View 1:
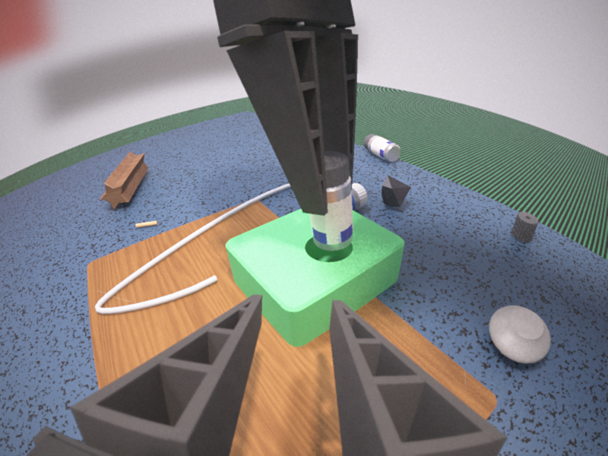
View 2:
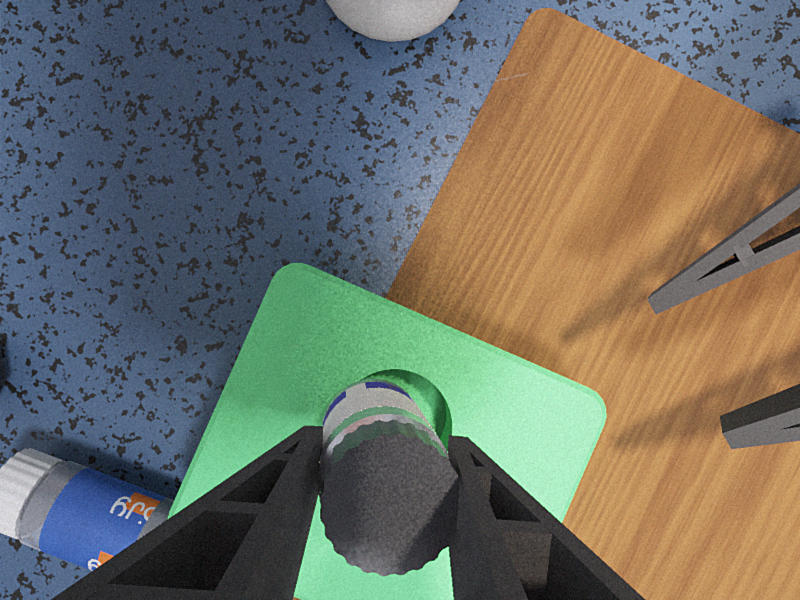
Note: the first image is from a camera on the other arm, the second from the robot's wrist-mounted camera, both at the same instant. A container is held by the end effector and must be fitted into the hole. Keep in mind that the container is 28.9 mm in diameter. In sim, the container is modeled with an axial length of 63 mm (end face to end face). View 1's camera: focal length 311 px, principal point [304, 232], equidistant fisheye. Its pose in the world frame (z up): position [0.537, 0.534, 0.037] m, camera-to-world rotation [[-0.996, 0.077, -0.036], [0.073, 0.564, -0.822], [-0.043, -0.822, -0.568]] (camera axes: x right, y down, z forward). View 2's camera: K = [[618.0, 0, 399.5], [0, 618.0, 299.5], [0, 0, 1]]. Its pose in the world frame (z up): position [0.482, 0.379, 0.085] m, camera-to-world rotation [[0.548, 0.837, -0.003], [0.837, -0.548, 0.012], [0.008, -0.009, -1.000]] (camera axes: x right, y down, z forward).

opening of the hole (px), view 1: [328, 246]
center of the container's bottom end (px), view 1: [333, 239]
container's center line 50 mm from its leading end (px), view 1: [327, 178]
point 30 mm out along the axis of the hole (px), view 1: [328, 210]
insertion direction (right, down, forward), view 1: [0.04, 0.82, 0.57]
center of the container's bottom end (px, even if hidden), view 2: [372, 426]
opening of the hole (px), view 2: [394, 427]
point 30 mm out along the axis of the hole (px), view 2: [394, 451]
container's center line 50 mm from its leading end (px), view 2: [386, 482]
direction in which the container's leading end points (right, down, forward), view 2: [-0.11, -0.03, 0.99]
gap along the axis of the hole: 2.6 mm
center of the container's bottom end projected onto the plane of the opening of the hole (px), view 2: [372, 425]
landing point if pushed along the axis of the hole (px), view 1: [333, 242]
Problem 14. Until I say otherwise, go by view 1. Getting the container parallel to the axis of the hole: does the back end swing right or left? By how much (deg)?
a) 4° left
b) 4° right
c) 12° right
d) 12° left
b
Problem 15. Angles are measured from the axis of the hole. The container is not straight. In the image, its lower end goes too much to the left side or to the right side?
right
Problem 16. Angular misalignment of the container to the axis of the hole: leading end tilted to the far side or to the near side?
far side
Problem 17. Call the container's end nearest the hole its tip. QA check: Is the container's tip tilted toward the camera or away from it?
The tip is tilted 4° away from the camera.
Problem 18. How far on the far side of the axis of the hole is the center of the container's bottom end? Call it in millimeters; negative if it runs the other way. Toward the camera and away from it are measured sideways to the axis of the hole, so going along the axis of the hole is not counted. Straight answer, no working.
5.7
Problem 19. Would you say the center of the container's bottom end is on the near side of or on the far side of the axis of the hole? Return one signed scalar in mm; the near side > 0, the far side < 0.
-5.7
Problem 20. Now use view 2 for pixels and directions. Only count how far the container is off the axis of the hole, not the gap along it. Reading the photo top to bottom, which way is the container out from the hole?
Toward the top
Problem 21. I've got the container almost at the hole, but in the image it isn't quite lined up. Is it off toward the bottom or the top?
top
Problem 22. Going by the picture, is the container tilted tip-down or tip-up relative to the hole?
tip-up
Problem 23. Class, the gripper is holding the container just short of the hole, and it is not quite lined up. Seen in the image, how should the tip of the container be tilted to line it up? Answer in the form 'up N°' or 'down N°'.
down 2°
